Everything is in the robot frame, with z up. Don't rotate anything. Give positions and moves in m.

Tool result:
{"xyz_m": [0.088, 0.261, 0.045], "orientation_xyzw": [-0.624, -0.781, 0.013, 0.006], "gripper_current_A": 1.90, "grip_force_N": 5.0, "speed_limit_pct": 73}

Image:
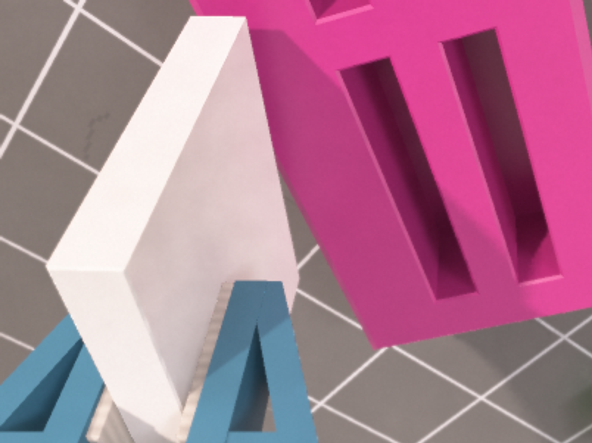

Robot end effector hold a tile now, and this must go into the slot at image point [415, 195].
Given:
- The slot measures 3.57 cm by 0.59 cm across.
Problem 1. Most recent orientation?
[-0.624, -0.781, 0.013, 0.006]

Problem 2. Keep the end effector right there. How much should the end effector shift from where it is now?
[0.000, 0.000, 0.000]
